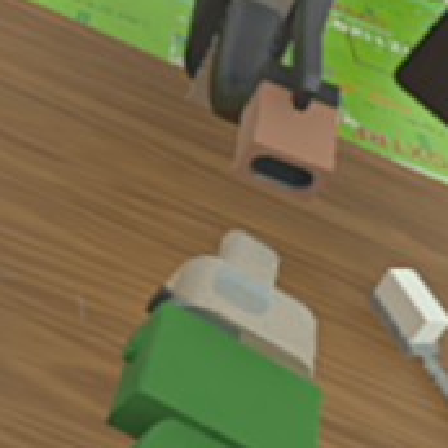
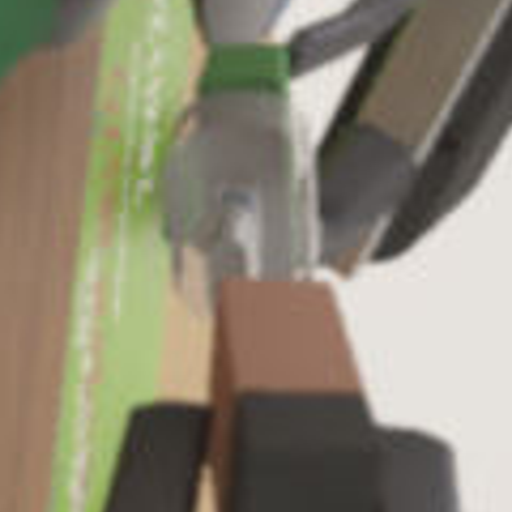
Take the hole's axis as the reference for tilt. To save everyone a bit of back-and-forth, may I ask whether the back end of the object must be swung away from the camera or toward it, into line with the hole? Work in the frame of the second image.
Toward

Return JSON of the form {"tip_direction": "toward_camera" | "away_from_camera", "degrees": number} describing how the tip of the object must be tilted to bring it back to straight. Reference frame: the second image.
{"tip_direction": "away_from_camera", "degrees": 8}

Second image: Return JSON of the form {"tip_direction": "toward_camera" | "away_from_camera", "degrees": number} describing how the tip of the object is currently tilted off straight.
{"tip_direction": "toward_camera", "degrees": 8}

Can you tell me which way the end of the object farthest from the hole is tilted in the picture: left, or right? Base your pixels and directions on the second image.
Right

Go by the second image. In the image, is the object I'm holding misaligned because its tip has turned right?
No

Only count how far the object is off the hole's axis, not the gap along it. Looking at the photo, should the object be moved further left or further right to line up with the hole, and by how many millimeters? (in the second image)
Further right, 2.5 mm

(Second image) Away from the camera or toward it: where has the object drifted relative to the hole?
Away from it
